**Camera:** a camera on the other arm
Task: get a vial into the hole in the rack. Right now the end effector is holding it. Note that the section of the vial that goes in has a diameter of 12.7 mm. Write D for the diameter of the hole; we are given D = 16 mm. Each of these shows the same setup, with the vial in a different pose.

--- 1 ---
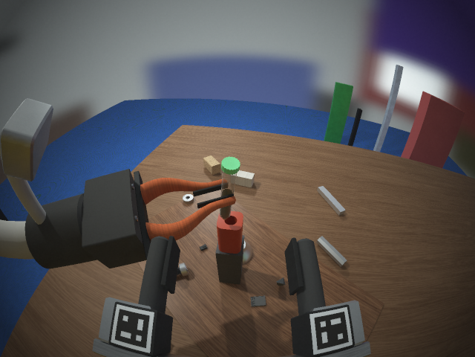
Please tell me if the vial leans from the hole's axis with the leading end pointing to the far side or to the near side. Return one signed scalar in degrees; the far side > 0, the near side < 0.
12.4
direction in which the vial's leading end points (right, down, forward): [-0.11, 0.65, 0.75]
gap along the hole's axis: 10 mm

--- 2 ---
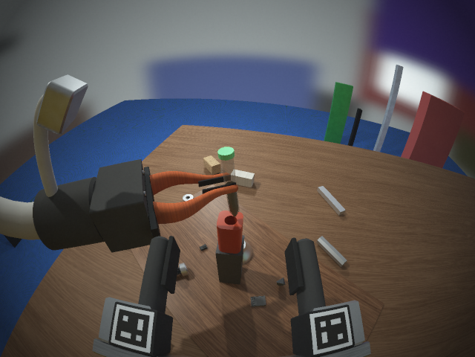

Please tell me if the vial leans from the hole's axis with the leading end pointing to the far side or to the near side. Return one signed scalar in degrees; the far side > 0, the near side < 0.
2.0
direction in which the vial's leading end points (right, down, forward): [0.09, 0.78, 0.62]
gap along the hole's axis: 6 mm

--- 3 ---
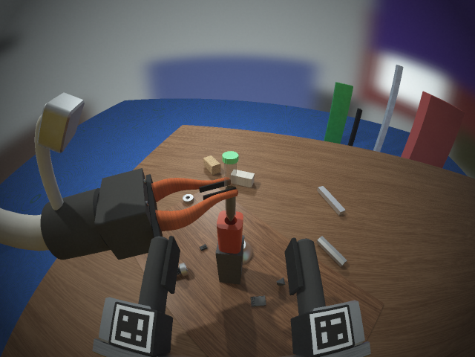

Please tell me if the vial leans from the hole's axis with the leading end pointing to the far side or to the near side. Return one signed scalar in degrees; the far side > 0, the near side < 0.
0.0
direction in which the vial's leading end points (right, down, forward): [-0.02, 0.80, 0.60]
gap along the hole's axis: 0 mm

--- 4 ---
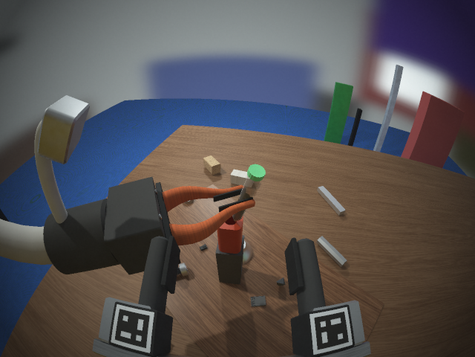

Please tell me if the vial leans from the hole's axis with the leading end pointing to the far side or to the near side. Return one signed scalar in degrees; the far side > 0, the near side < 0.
13.1
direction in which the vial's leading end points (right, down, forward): [-0.22, 0.63, 0.74]
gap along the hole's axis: 2 mm

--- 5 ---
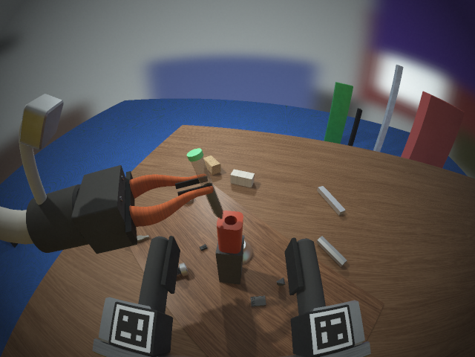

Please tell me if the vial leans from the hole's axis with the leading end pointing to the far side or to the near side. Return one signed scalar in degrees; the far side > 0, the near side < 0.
-2.8
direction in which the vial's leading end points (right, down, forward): [0.24, 0.80, 0.56]
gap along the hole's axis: 6 mm

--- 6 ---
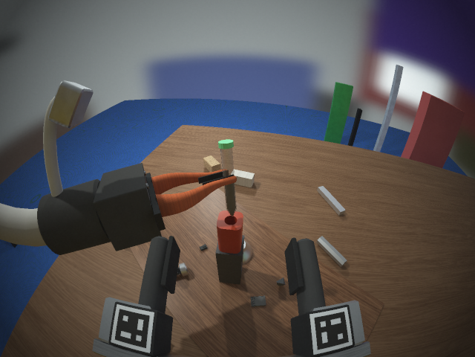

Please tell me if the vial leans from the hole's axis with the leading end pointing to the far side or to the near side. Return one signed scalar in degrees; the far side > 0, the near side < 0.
-11.2
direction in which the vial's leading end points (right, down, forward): [0.06, 0.90, 0.43]
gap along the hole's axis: 8 mm

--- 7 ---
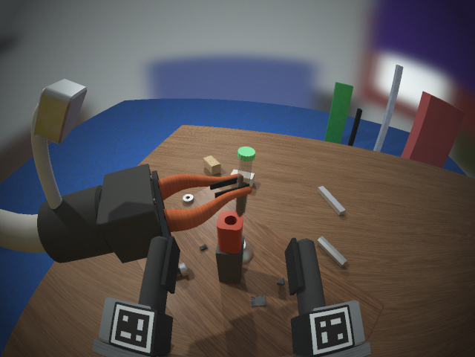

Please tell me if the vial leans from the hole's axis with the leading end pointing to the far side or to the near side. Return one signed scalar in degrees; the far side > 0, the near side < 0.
4.8
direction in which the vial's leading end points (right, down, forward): [-0.06, 0.75, 0.66]
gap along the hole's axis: 11 mm
